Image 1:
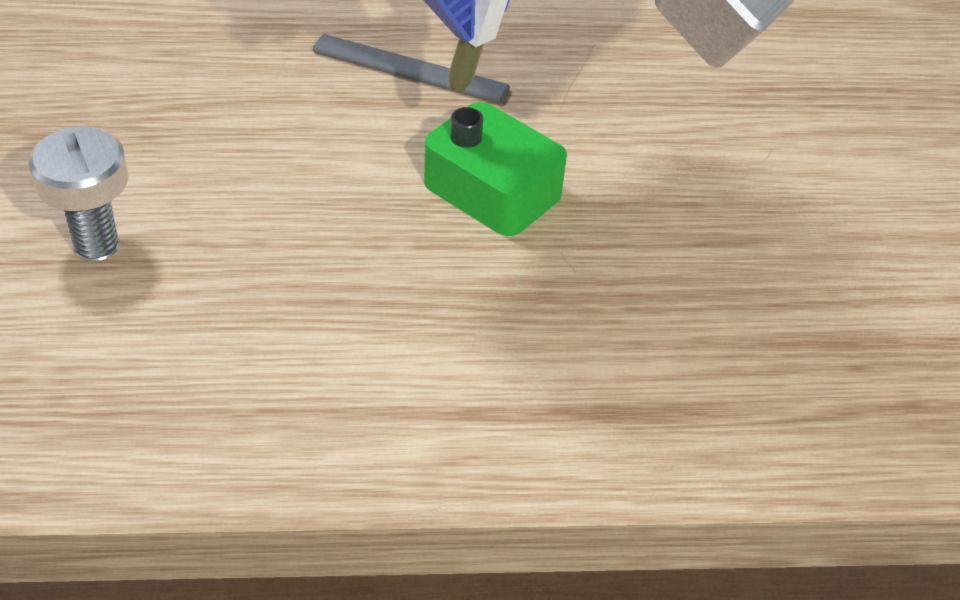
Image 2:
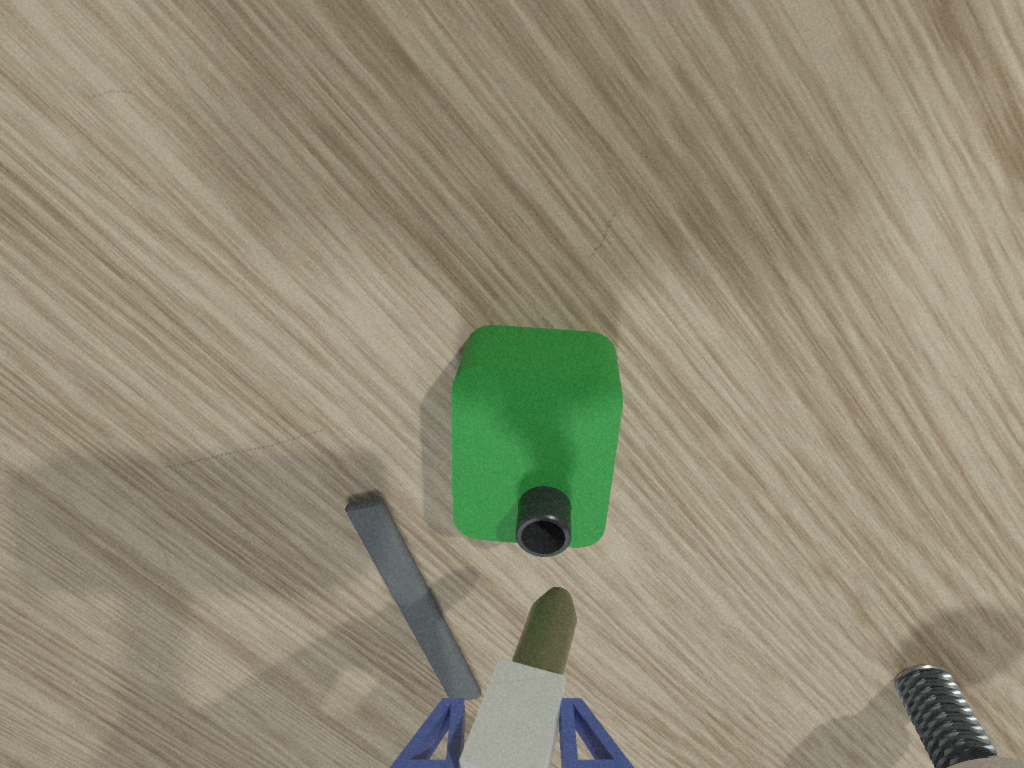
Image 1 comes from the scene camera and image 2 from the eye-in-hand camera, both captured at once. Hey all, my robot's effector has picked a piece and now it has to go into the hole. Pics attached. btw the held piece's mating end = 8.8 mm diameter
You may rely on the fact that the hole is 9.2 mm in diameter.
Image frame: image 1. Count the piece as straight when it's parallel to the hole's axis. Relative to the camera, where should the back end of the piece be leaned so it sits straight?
Toward the camera

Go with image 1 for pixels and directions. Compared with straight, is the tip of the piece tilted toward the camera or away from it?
The tip is tilted 5° toward the camera.

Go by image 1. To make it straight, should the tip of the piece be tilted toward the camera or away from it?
The tip should be tilted 5° away from the camera.

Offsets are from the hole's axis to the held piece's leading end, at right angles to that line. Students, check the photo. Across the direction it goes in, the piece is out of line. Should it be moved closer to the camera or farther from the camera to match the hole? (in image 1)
Farther

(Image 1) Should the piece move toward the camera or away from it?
away

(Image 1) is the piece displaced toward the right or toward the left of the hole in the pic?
toward the left

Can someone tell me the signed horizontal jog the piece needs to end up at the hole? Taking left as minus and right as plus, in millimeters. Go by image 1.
+4.3 mm

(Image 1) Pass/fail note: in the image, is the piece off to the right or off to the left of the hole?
Off to the left

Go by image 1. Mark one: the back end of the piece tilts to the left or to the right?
right

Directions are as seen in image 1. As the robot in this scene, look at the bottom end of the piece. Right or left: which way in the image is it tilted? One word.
left

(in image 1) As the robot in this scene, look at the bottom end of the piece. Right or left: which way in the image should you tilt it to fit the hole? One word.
right
